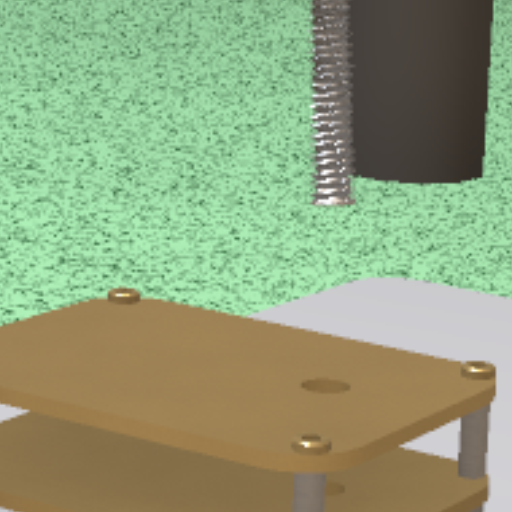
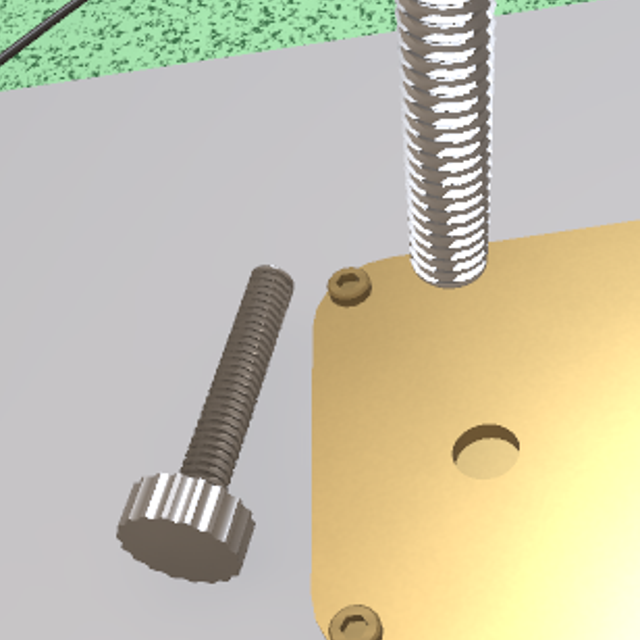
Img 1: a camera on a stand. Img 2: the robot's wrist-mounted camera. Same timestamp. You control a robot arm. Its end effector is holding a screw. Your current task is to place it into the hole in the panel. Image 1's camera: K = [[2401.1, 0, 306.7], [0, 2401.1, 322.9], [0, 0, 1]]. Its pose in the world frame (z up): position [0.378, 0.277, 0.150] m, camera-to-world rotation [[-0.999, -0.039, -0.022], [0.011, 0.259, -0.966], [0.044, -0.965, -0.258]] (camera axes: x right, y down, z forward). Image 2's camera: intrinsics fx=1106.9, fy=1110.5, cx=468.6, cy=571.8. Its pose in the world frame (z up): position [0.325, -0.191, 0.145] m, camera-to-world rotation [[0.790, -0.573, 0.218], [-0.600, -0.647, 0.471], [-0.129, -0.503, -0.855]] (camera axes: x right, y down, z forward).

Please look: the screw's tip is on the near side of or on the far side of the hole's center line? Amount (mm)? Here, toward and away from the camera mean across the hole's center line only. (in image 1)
near side, 0.2 mm
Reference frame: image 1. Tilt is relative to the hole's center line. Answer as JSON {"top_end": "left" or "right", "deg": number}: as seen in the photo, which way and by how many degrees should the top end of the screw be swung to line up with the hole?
{"top_end": "right", "deg": 3.9}
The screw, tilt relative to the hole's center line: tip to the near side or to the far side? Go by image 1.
near side
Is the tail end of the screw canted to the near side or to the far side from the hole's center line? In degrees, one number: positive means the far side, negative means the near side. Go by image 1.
7.9
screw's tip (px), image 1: (333, 204)
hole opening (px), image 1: (325, 386)
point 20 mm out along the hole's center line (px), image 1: (331, 272)
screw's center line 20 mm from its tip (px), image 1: (331, 84)
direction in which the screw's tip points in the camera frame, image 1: [0.02, 0.99, 0.12]
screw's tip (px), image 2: (449, 260)
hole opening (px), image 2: (485, 451)
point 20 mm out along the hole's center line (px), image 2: (464, 342)
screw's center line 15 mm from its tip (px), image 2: (447, 142)
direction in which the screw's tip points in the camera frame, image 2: [-0.01, 0.44, 0.90]
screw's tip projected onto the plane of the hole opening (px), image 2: (485, 449)
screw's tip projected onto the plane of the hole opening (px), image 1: (324, 386)
